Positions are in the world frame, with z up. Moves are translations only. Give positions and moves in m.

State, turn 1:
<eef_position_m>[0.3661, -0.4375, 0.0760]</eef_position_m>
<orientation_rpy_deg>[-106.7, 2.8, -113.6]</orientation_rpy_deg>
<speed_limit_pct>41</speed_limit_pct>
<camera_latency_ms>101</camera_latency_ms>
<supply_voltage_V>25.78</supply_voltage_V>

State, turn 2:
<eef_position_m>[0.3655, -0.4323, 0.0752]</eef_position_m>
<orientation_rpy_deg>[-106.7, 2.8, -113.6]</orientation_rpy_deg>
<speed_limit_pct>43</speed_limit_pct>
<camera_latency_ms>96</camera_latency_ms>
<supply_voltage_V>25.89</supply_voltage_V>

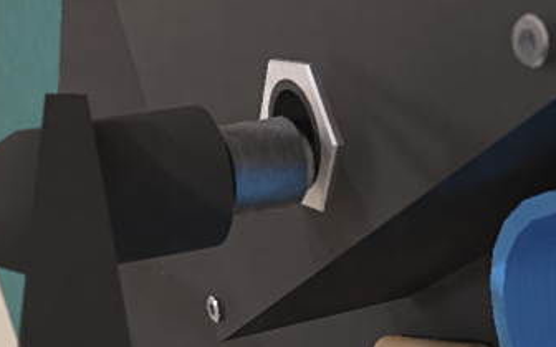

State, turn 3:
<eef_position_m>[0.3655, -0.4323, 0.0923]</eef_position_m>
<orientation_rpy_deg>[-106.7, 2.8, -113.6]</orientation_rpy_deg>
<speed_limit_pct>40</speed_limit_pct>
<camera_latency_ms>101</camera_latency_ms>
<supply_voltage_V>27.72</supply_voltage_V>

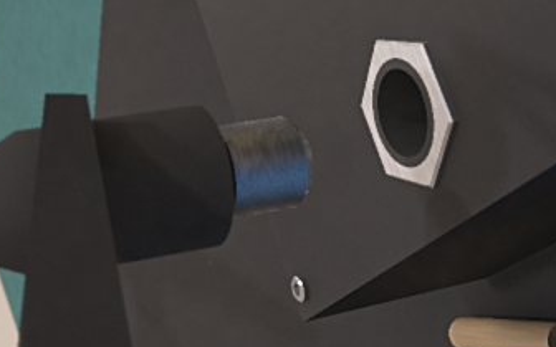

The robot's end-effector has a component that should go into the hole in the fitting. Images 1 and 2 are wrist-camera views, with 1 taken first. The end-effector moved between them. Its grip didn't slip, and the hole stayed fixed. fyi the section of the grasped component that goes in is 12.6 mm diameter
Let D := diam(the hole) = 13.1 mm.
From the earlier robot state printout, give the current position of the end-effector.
[0.3655, -0.4323, 0.0923]

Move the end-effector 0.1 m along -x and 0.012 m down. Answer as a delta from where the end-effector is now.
[-0.1000, 0.0000, -0.0120]

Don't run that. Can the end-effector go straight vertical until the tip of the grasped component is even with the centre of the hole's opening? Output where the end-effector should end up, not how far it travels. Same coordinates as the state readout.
[0.3655, -0.4323, 0.0733]

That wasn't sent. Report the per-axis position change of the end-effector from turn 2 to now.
[0.0000, 0.0000, 0.0171]
